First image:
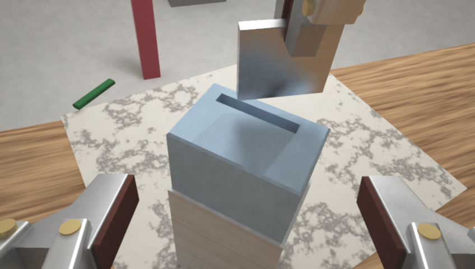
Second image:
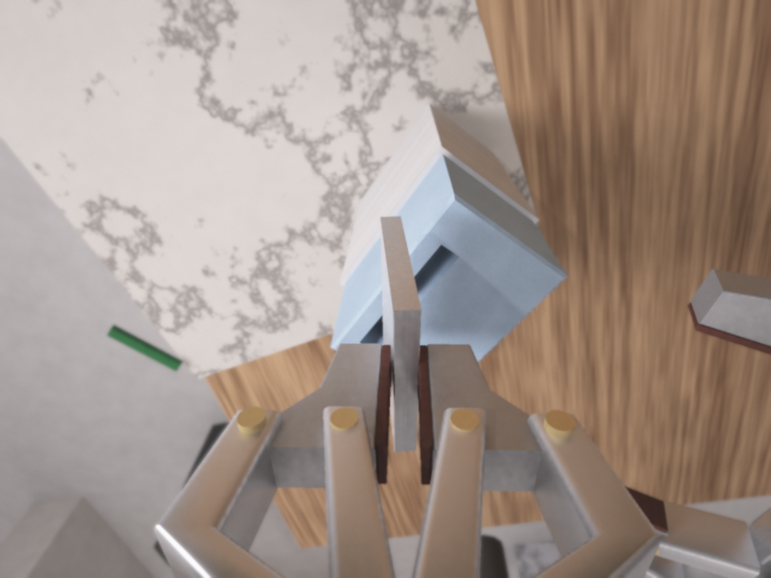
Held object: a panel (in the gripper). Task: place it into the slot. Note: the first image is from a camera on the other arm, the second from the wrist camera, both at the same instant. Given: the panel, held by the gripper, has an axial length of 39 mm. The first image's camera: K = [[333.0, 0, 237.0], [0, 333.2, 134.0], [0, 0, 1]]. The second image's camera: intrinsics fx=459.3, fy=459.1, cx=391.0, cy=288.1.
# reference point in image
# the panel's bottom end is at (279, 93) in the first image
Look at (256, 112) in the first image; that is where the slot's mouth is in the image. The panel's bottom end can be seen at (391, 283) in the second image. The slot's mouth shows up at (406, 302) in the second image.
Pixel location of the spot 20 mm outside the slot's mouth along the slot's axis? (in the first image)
(262, 79)
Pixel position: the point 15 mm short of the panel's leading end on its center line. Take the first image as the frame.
(283, 69)
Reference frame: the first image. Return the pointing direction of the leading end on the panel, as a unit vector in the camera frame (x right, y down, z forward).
[-0.02, 0.58, 0.81]
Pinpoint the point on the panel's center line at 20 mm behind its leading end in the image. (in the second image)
(397, 330)
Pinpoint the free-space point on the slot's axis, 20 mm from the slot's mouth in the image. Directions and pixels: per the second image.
(406, 341)
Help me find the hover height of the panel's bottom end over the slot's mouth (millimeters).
8.0
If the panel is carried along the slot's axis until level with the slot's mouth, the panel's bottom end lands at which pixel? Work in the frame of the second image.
(391, 270)
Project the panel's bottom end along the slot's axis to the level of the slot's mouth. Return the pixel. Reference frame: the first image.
(276, 105)
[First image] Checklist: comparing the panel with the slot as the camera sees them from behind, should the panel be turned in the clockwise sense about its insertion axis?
Yes
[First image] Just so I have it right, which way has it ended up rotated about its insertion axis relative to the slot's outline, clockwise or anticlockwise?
Anticlockwise
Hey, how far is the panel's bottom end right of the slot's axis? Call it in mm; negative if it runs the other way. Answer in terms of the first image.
8.7
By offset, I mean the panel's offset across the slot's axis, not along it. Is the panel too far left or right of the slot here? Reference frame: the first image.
right
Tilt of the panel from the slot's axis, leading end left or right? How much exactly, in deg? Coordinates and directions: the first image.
2 deg right
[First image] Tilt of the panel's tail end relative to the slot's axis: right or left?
Left
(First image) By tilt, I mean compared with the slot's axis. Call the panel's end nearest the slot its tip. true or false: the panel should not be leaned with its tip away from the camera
true
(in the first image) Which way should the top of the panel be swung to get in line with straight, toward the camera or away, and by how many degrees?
Away from the camera, 7°
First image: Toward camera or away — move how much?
7.7 mm toward the camera.
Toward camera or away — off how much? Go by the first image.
7.7 mm away from the camera.
